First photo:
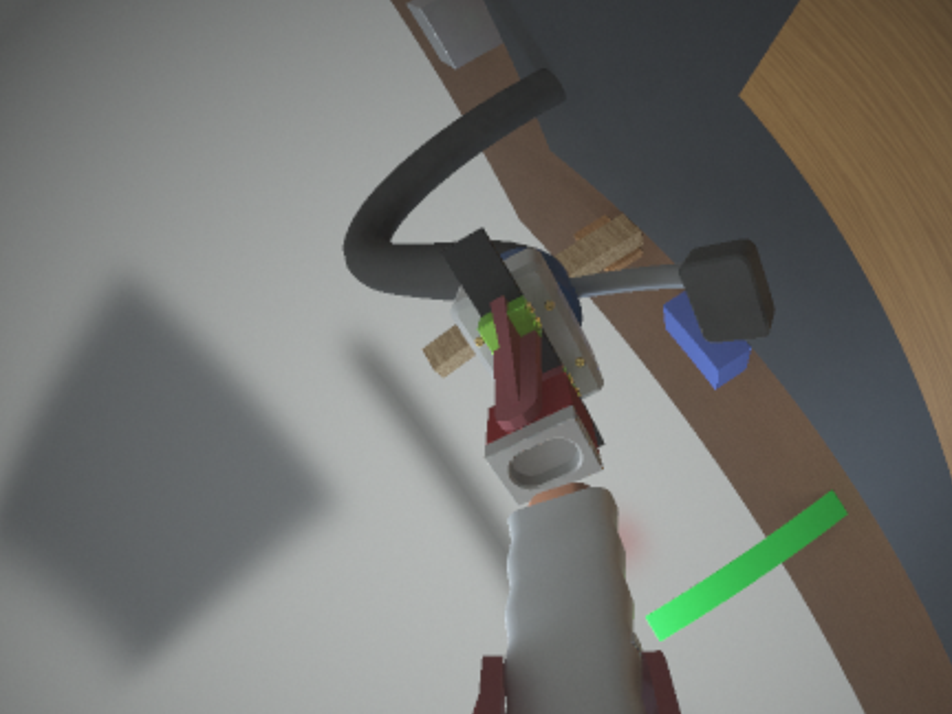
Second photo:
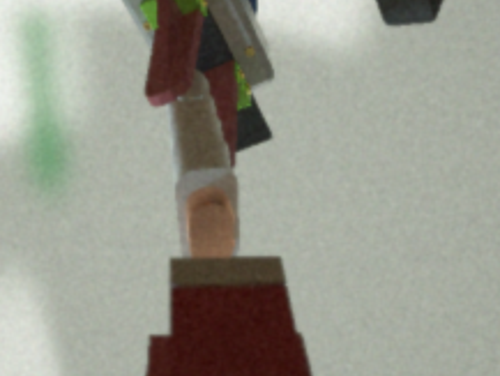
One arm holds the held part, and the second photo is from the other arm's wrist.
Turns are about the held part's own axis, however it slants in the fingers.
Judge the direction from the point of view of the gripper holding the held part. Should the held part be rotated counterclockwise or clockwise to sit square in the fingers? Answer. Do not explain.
Clockwise
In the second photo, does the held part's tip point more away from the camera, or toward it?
Toward
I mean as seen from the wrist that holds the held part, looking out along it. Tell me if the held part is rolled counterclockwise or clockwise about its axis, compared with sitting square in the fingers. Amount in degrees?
Counterclockwise, 23°
